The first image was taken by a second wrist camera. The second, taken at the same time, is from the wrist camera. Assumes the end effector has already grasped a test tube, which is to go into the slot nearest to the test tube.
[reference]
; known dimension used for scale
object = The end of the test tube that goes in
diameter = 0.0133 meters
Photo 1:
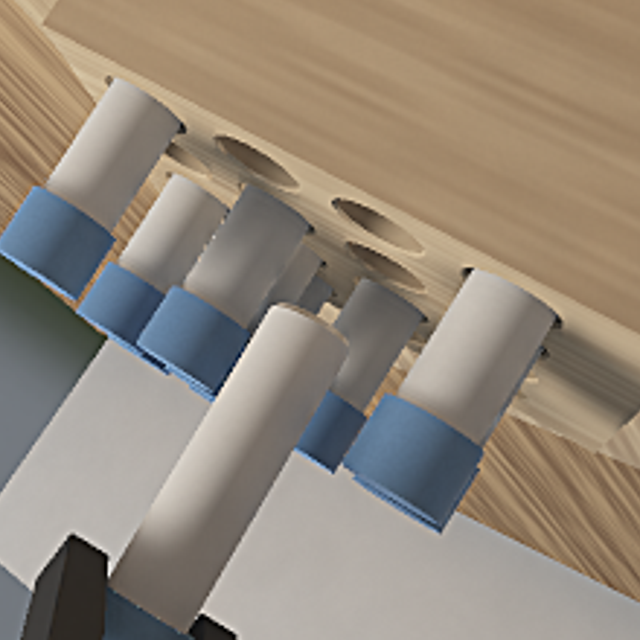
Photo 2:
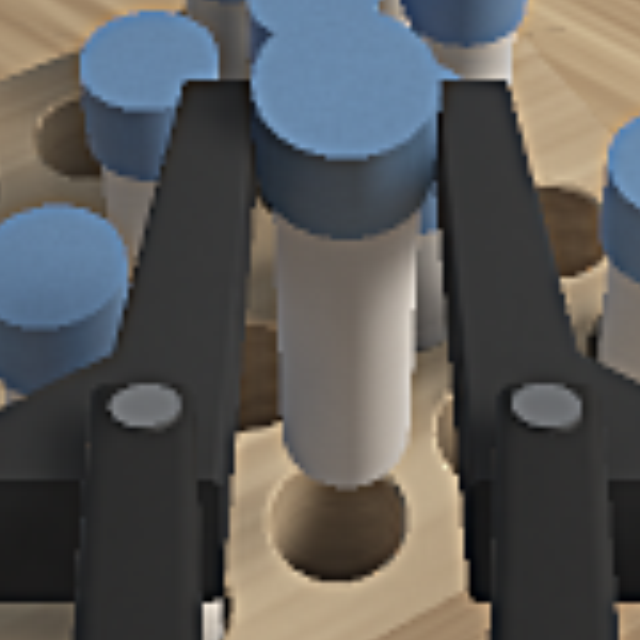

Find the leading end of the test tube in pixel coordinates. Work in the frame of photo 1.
(312, 325)
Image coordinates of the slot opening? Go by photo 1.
(378, 228)
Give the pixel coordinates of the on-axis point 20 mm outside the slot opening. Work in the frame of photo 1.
(307, 340)
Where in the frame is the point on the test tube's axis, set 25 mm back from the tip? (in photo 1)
(226, 470)
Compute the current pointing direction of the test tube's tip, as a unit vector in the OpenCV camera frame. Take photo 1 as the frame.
[0.52, -0.83, 0.17]
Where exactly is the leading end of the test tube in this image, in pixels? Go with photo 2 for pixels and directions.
(345, 432)
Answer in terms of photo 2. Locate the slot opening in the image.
(336, 517)
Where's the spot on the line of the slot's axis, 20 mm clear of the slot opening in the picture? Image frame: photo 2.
(335, 407)
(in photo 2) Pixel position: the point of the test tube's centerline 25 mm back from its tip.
(345, 301)
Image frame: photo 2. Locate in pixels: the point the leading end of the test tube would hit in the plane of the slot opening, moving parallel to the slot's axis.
(345, 529)
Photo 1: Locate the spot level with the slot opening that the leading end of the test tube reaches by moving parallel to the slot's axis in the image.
(376, 223)
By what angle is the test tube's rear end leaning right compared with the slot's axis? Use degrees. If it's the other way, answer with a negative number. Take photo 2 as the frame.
0
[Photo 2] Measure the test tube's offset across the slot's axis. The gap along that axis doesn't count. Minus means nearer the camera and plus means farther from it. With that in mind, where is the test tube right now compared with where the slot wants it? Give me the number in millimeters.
-1.5 mm
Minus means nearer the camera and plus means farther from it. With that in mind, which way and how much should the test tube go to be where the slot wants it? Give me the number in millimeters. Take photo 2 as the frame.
+1.5 mm
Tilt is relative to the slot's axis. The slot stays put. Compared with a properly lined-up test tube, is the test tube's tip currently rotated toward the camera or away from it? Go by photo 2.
The tip is rotated 6° away from the camera.
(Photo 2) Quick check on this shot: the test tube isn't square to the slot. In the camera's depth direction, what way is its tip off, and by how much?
Away from the camera, 6°
